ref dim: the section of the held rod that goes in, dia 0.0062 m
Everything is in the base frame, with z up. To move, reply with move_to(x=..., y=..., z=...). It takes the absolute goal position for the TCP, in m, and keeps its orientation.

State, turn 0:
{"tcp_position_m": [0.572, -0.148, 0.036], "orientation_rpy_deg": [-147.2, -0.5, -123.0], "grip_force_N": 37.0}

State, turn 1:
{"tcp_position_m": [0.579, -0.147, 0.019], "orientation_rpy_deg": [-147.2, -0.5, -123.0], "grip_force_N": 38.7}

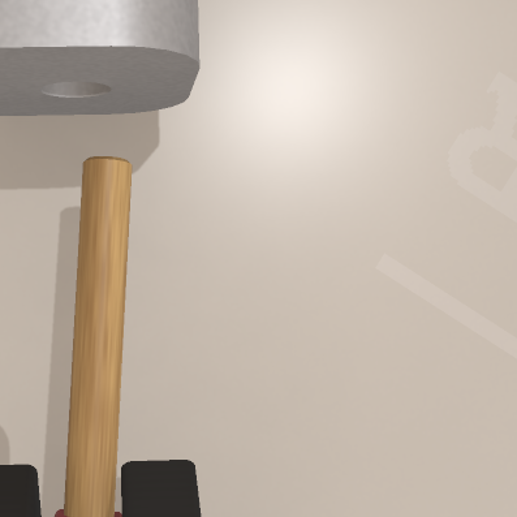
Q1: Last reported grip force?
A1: 38.7 N
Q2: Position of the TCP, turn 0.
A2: [0.572, -0.148, 0.036]
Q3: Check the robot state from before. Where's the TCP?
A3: [0.579, -0.147, 0.019]
